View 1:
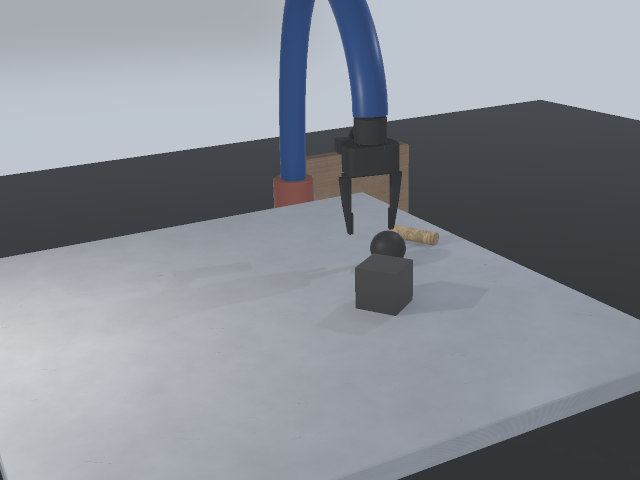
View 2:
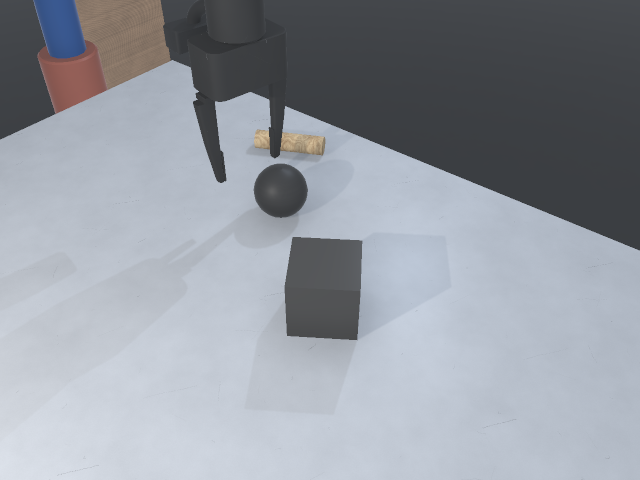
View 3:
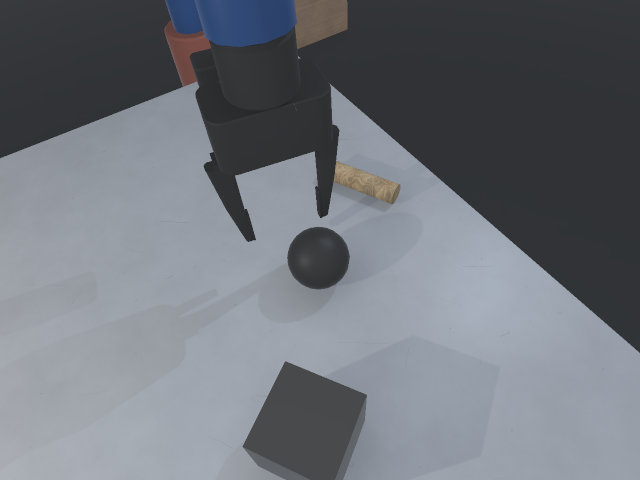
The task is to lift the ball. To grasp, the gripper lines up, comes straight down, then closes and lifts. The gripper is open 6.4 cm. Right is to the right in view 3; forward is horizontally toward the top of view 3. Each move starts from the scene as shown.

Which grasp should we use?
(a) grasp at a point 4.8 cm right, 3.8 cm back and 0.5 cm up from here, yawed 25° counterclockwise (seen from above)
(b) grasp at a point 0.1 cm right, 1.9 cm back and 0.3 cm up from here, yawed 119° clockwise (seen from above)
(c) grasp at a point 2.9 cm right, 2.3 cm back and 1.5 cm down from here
(c)

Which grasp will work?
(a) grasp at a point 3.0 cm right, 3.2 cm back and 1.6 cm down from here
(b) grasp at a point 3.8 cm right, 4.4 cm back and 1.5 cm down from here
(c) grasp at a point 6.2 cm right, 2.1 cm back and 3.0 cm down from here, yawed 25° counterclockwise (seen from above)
(a)

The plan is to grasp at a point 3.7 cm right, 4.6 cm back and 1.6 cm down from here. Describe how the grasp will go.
It slips out as the fingers close.

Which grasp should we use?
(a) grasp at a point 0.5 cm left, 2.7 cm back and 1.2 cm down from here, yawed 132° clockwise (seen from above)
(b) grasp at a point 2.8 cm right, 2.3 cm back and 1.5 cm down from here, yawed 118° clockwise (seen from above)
(b)

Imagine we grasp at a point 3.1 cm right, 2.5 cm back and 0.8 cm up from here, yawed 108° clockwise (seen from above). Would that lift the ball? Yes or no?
No
